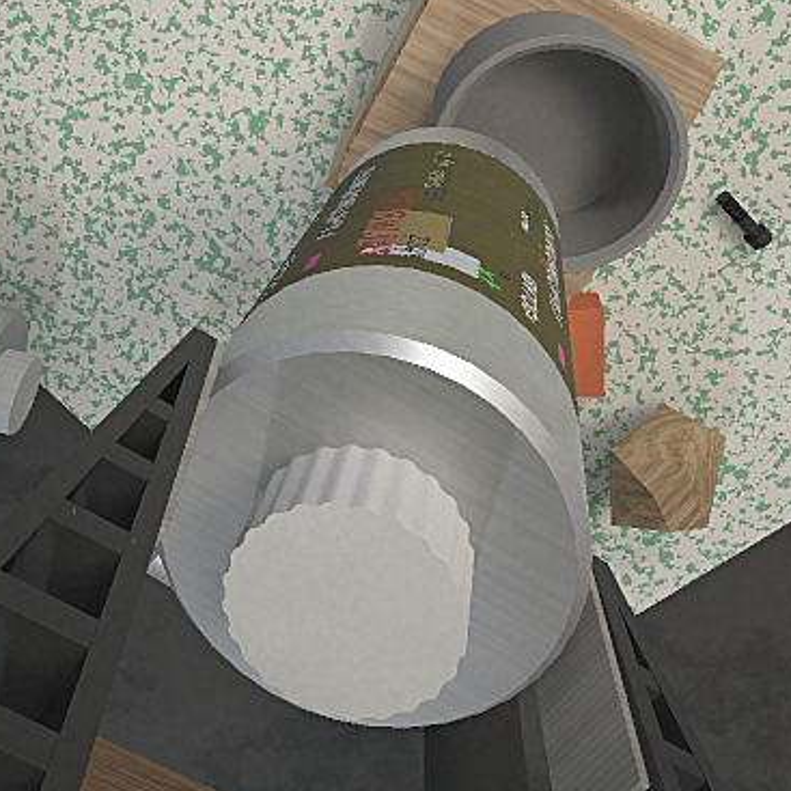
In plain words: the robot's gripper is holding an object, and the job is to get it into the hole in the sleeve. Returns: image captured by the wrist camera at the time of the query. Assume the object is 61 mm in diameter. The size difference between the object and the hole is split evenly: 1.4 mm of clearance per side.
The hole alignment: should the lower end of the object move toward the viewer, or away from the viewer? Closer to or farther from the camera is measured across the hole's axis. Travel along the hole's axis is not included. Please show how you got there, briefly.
Leading end at [442, 236], hole at [558, 159]
Gap along the axis ≈ 23.7 mm
Pushed straight in, it lands at [440, 202]
Its miss has a component of 17.5 px away from the viewer
Scale that way ≈ 3.24 px/mm
Offset = 17.5 / 3.24 = 5.4 mm
=> toward

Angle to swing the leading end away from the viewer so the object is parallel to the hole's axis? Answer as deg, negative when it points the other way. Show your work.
If it were straight, the object would be seen about 25° from end-on
It's seen about 20° from end-on
Its tail end leans 25 - 20 = 5° toward the viewer, so its leading end points away from the viewer
=> -5

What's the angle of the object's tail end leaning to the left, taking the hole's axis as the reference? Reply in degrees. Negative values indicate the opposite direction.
5

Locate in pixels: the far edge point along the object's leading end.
[464, 334]

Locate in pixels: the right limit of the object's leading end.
[548, 218]

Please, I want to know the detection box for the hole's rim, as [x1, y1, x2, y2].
[447, 51, 672, 260]

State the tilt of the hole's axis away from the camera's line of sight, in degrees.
21 deg

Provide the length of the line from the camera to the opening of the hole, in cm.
26.2 cm

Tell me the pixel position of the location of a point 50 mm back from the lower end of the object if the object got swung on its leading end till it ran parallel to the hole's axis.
[447, 335]

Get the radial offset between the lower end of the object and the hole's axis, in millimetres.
36.2 mm
